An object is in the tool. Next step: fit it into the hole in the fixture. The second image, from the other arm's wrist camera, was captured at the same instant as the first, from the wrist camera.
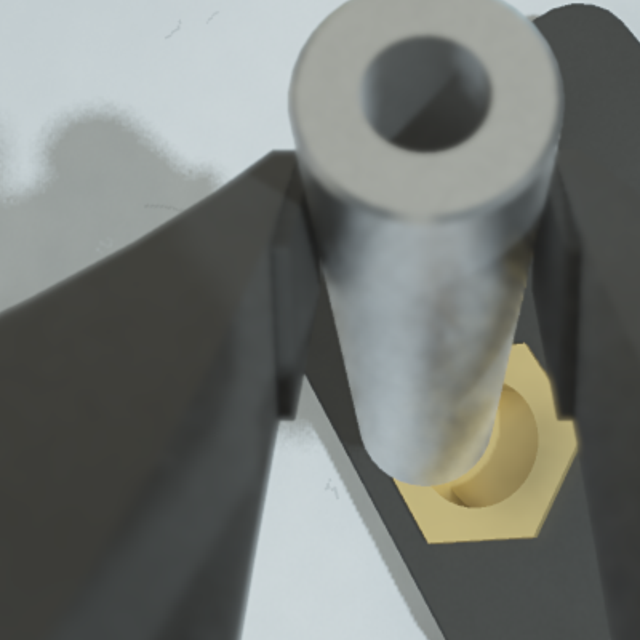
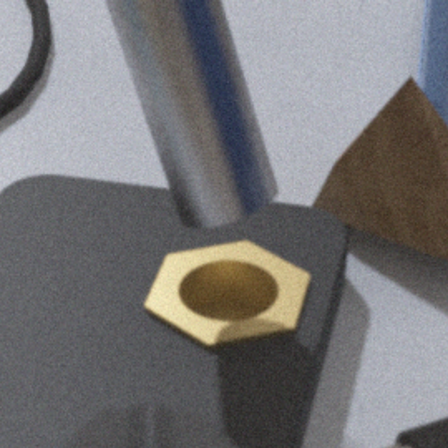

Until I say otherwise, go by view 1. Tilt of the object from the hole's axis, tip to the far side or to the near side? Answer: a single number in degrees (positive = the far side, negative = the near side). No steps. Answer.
+20
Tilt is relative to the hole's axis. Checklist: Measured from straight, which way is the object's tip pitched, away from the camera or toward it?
The tip is pitched 20° away from the camera.
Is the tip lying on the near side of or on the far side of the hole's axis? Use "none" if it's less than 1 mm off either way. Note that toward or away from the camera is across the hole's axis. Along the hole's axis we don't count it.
none
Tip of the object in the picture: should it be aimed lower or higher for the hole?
higher
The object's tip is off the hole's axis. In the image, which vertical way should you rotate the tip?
Up
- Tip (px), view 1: (426,418)
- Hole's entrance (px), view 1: (477,441)
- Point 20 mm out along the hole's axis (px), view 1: (428,420)
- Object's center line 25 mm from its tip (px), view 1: (426,375)
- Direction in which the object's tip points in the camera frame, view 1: [0.00, 0.39, 0.92]
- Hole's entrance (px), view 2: (228,289)
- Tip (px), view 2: (229,205)
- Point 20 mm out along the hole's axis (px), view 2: (229,207)
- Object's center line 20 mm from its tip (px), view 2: (197,106)
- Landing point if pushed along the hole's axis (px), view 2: (228,290)
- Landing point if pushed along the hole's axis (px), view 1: (476,440)
